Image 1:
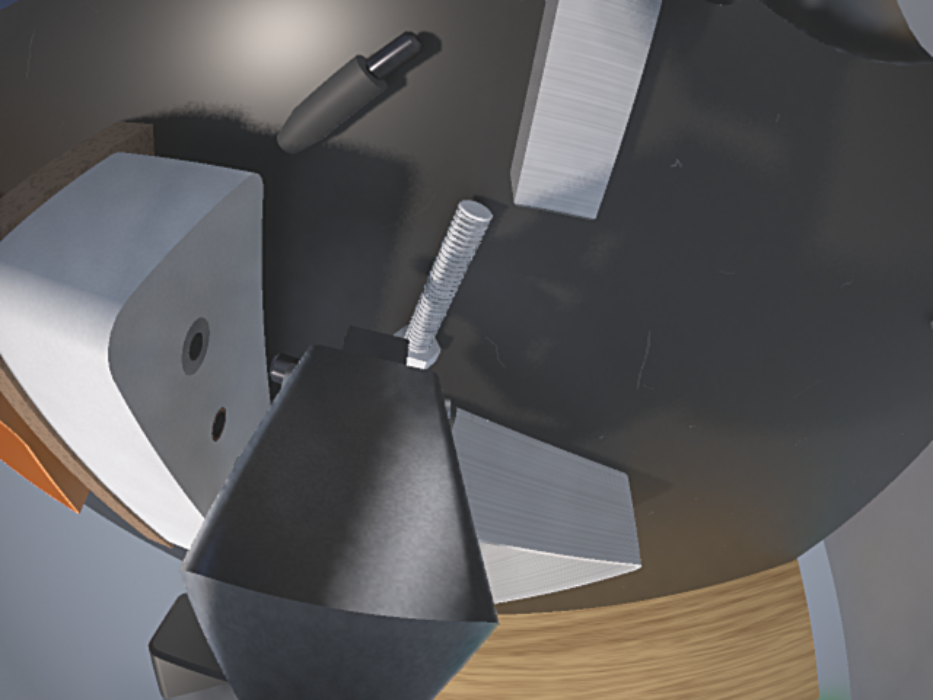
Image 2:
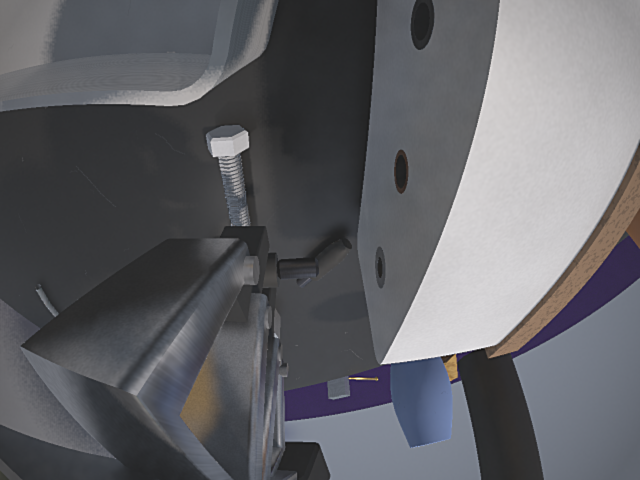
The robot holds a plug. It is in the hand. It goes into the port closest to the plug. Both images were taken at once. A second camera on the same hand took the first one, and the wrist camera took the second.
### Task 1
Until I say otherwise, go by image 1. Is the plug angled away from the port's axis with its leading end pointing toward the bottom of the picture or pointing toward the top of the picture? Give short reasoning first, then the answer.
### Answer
Leading end at (273, 365)
30 mm back along its center line: (423, 413)
If it were straight, that would be at (425, 405)
The difference has a component of 8.6 px toward the bottom of the picture
At about 5.27 px/mm, that's 8.6 / 5.27 = 1.6 mm
Its tail end leans asin(1.6 / 30) = 3° that way, so its leading end points toward the top of the picture
=> Up
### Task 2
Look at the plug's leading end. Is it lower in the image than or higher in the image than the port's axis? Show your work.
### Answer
Leading end at (273, 365), port at (196, 346)
Gap along the axis ≈ 16.9 mm
Pushed straight in, it lands at (198, 342)
Its miss has a component of 4.1 px toward the top of the picture
Scale that way ≈ 5.13 px/mm
Offset = 4.1 / 5.13 = 0.8 mm
=> Higher
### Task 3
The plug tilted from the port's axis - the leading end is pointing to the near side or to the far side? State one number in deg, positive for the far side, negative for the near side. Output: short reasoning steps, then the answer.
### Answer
Leading end at (273, 365)
30 mm back along its center line: (423, 413)
If it were straight, that would be at (425, 405)
The difference has a component of 0.7 px to the near side
At about 0.72 px/mm, that's 0.7 / 0.72 = 1.0 mm
Its tail end leans asin(1.0 / 30) = 2° that way, so its leading end points to the far side
=> 2
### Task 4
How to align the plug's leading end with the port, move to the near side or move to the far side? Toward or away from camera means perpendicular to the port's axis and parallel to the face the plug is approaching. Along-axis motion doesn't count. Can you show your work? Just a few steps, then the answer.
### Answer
Image 1: leading end at (273, 365), port at (196, 346)
Image 2: leading end at (318, 266), port at (380, 267)
Let g be the gap along the axis, d the offset away from image 1's camera, and s the offset downward in image 1
s ≈ -0.8 mm
In image 1 it looks 15.5 mm out along the axis: 0.9 g + 0.44 d = 15.5
In image 2 it looks -0.8 mm across the axis (down is positive): -0.97 d + 0.25 s = -0.8
Solving: g = 16.9 mm, d = 0.6 mm
=> Near side
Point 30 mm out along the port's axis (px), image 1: (337, 387)
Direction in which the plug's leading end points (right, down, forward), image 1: [-0.94, -0.30, -0.16]
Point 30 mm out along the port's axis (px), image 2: (269, 271)
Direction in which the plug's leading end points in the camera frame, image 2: [0.99, -0.07, 0.08]
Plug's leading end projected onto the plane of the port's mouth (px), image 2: (379, 264)
